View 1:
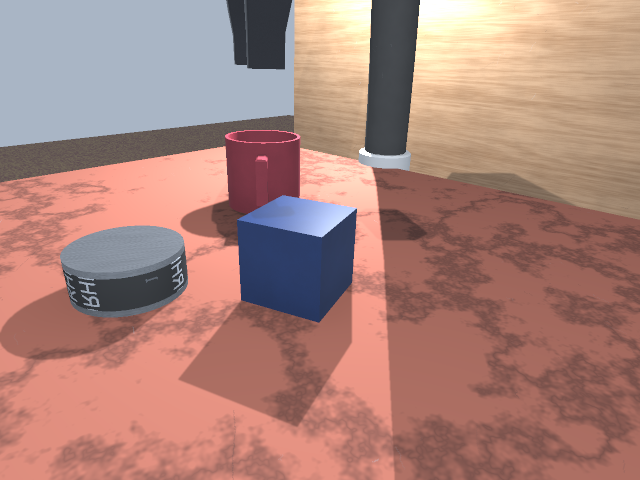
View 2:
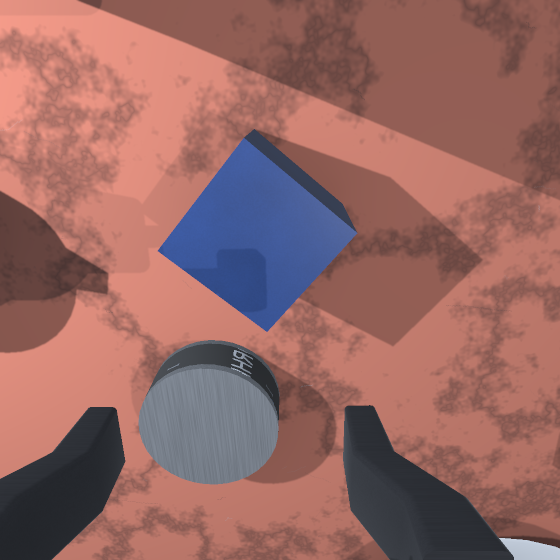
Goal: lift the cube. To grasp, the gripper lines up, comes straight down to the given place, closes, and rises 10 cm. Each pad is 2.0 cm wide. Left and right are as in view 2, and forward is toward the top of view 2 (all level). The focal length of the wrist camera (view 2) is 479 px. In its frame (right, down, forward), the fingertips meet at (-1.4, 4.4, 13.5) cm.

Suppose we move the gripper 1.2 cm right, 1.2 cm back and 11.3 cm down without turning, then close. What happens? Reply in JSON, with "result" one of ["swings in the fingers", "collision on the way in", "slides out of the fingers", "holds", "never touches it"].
{"result": "slides out of the fingers"}

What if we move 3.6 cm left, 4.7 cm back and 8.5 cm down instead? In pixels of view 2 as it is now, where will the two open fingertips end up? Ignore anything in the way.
(116, 399) and (245, 398)

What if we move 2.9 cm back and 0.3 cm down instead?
(135, 505) and (338, 505)

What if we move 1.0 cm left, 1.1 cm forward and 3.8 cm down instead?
(125, 339) and (305, 337)

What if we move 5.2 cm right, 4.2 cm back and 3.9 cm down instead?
(300, 459) and (463, 459)

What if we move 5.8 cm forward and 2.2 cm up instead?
(51, 268) and (369, 264)

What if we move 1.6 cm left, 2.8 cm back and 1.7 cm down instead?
(101, 470) and (287, 470)
